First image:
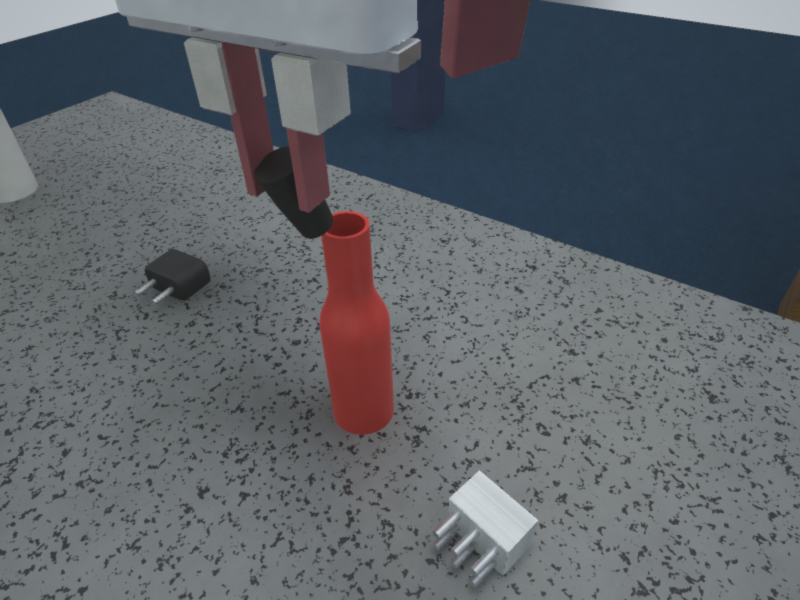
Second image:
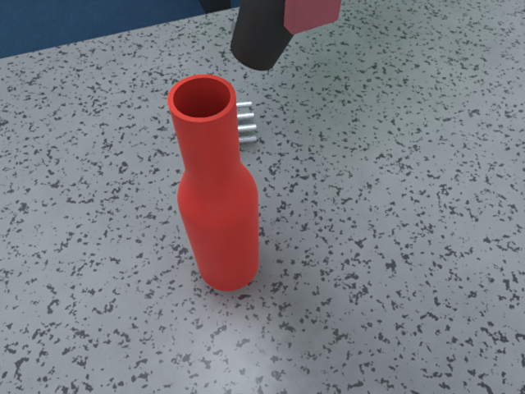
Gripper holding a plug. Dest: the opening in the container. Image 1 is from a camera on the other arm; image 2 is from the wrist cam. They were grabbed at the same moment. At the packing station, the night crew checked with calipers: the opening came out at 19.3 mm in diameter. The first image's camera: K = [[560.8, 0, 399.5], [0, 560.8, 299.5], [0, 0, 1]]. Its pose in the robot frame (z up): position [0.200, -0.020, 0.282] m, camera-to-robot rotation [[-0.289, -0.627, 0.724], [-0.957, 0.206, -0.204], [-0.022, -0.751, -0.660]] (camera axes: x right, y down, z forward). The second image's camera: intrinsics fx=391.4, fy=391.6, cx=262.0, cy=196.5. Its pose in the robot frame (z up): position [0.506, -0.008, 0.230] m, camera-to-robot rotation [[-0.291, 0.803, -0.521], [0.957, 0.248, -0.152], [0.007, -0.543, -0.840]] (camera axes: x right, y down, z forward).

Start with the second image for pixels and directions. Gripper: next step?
Swing the plug's rear end 21° left and 3° away from the camera, pivoting on its lower end. Move the plug 18 mm left and 6 mm toward the camera. Then push it straight in.
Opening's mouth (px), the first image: [344, 224]
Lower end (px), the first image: [317, 224]
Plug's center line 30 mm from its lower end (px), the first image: [283, 173]
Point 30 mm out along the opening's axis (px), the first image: [338, 165]
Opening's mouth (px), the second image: [201, 97]
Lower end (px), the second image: [253, 53]
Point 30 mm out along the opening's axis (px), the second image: [188, 13]
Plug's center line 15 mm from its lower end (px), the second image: [270, 13]
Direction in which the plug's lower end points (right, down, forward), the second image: [-0.37, 0.50, 0.79]
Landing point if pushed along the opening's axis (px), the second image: [253, 80]
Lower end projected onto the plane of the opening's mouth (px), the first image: [319, 245]
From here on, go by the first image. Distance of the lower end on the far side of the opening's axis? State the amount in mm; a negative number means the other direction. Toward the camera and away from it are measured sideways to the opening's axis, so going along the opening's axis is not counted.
-15
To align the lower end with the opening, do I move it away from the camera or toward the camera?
Away
